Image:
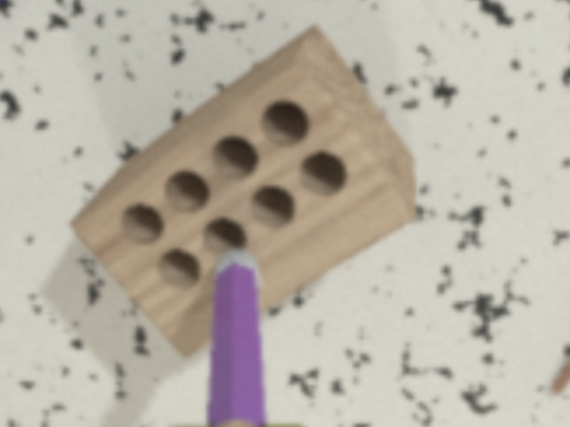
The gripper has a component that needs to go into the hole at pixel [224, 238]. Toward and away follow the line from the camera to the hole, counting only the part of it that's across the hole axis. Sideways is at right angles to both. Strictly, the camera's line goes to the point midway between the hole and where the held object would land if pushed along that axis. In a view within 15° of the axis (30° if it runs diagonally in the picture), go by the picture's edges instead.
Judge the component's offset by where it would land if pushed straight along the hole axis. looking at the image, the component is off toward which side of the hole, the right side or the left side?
the right side

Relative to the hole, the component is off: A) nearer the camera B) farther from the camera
B

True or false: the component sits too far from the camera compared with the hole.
True

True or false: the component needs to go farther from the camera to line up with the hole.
False

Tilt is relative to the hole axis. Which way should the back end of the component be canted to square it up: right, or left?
It should be canted left.

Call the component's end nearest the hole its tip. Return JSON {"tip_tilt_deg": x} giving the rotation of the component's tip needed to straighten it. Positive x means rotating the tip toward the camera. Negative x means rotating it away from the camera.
{"tip_tilt_deg": 10}

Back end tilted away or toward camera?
toward
